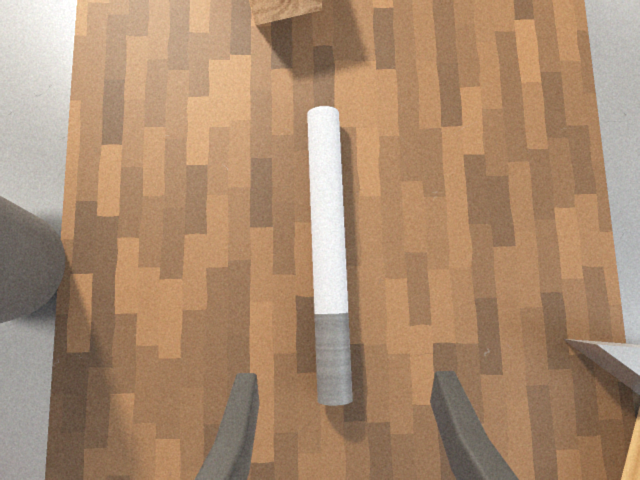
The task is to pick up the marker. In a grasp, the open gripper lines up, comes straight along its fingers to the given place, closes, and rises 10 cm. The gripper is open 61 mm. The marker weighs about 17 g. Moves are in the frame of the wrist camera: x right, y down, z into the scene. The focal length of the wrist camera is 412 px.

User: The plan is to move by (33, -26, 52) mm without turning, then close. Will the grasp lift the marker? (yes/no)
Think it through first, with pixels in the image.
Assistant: Open fingertips: (343, 295) and (470, 294)
Their height above the table: 9 mm
Way in: a finger hits the marker at (332, 326).
Answer: no

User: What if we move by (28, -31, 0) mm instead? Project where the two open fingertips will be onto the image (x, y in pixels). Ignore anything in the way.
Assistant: (337, 302) and (511, 300)

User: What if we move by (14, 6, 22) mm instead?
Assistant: (301, 383) and (452, 382)

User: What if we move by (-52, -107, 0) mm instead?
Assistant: (110, 85) and (285, 84)

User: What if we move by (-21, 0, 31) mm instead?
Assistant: (218, 363) and (362, 361)

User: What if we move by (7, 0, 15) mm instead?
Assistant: (281, 374) and (438, 372)

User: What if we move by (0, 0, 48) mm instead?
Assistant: (273, 352) and (404, 351)
